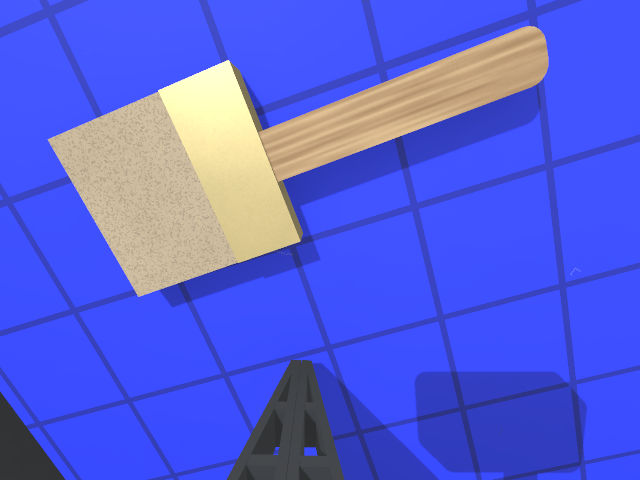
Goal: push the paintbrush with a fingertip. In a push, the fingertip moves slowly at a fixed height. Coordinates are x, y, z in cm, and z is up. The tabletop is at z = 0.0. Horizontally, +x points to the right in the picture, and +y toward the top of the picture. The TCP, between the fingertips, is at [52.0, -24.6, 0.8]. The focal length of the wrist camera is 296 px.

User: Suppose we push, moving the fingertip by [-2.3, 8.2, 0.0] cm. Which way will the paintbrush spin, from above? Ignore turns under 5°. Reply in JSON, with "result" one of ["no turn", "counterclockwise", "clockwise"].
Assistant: {"result": "clockwise"}
